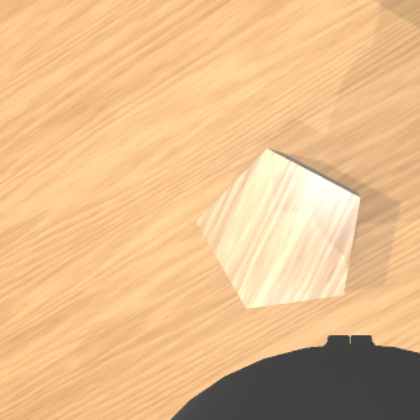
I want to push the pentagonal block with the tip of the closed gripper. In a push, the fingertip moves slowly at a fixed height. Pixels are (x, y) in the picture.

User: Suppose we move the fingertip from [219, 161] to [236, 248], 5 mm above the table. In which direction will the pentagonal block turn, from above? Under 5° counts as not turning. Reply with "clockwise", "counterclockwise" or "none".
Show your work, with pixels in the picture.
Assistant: In the picture, it goes mostly down.
The center of mass is at [289, 229]. Projected to the push's height, it's at [293, 225].
The push's line passes left of the center of mass.
Pushing down, left of the center of mass, turns it counterclockwise.
Answer: counterclockwise
